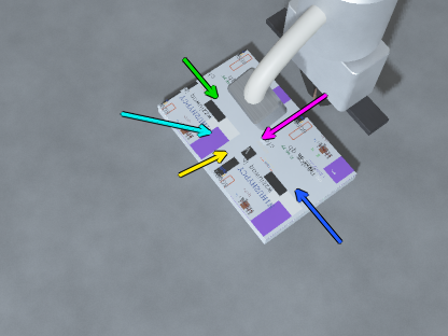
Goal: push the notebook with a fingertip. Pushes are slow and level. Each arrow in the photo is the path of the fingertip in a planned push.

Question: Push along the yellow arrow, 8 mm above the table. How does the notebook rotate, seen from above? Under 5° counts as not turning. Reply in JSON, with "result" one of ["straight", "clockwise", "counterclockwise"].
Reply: {"result": "straight"}
